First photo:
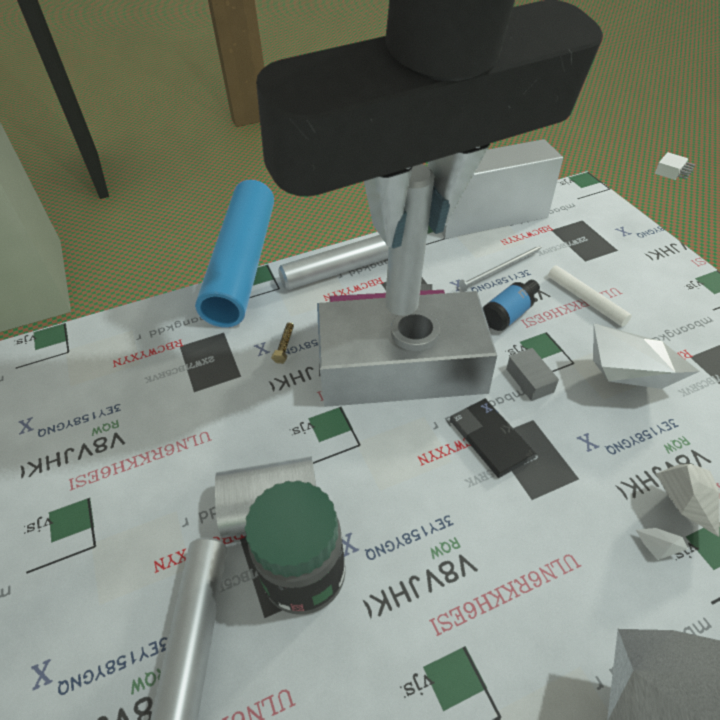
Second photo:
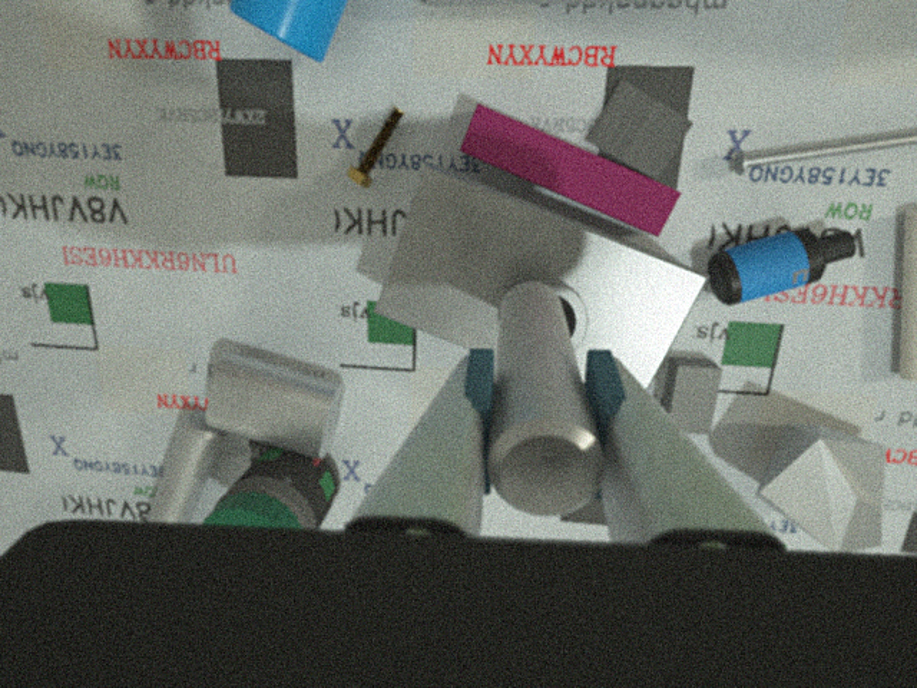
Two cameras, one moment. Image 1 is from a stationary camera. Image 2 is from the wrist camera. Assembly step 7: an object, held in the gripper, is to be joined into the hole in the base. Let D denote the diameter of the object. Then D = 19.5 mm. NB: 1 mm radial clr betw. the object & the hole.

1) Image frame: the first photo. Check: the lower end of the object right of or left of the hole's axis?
Left
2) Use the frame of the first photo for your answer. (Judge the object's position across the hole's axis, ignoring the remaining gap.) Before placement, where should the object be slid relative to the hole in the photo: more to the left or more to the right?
It should be slid more to the right.
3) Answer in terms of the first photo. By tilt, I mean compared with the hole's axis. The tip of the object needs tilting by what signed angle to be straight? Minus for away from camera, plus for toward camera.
+4°
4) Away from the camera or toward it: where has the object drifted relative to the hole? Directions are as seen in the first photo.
Away from it
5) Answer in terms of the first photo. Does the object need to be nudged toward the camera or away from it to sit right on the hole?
Toward it
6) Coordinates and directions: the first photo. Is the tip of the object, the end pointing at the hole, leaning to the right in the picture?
No
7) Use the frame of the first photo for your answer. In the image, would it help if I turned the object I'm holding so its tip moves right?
Yes
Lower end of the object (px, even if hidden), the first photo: (401, 305)
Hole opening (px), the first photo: (415, 326)
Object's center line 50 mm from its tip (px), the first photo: (407, 240)
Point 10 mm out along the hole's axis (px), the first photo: (416, 314)
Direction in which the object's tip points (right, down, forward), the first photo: [-0.01, 0.61, 0.79]
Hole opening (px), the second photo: (545, 322)
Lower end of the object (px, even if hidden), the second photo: (530, 309)
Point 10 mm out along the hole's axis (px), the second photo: (547, 330)
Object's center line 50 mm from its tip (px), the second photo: (536, 372)
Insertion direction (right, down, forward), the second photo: [0.10, -0.29, 0.95]
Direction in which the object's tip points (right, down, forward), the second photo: [0.10, -0.36, 0.93]
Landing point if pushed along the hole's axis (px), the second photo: (529, 300)
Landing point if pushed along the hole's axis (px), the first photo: (401, 321)
